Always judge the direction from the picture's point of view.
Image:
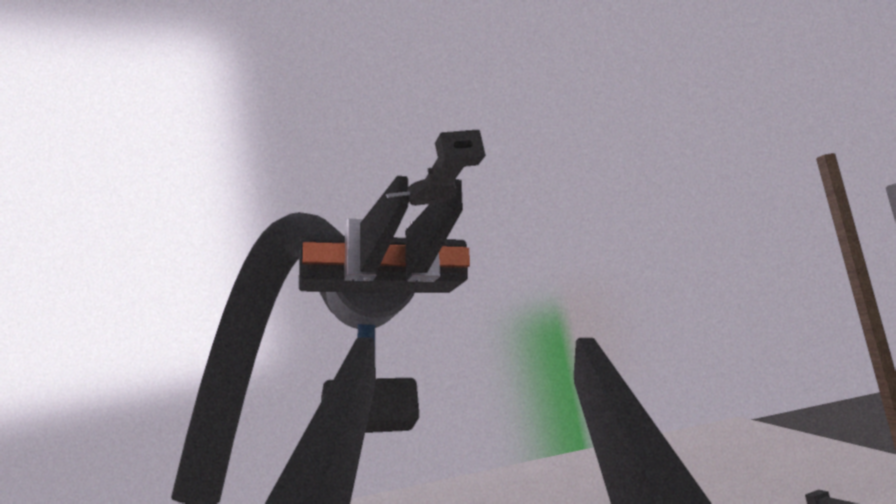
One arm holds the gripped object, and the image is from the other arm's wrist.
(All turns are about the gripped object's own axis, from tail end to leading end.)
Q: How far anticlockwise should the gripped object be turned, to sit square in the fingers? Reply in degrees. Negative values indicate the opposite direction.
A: -10
